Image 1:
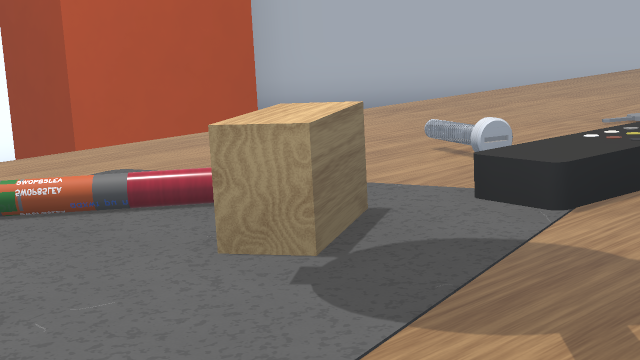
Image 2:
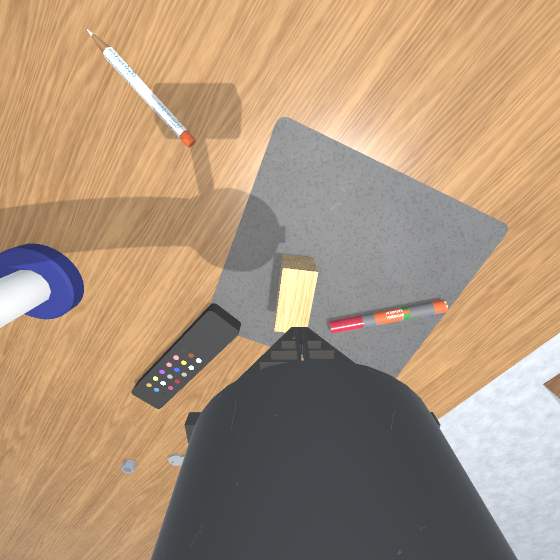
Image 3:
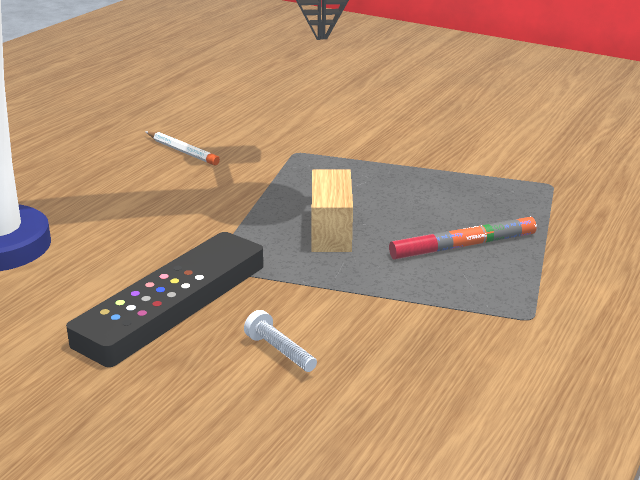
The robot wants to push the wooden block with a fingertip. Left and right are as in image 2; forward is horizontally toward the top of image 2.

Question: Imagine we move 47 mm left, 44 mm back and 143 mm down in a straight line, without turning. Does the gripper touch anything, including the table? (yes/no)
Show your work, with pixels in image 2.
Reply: Path of the gripper's tip: (299, 331) to (248, 291)
Height above the table: 168 mm to 25 mm
Nothing is in the way.
Answer: no
